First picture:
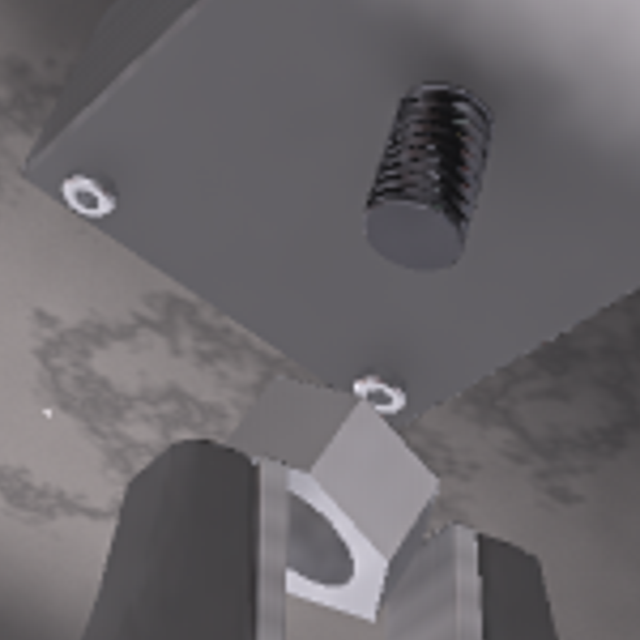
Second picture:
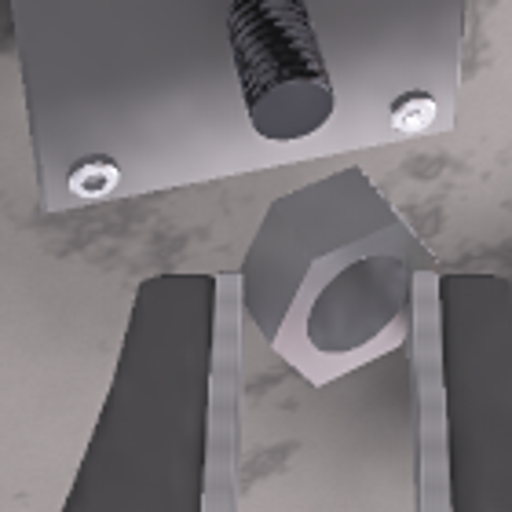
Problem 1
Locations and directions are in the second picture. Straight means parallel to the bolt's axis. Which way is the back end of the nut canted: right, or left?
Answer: It's canted right.
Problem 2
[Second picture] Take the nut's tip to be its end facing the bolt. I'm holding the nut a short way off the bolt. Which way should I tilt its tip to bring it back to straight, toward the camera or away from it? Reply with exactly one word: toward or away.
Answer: toward
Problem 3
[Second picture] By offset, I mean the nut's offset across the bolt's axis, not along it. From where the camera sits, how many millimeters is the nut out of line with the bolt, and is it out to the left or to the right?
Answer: 1.3 mm, to the left
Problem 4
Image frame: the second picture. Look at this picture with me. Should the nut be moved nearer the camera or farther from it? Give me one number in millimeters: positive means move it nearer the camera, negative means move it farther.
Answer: -3.4 mm
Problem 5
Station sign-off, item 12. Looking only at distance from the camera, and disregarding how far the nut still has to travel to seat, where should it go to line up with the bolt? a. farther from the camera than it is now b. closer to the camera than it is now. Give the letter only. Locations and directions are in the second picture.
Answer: a
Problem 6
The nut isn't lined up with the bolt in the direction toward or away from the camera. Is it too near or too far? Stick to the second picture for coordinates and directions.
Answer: Too near
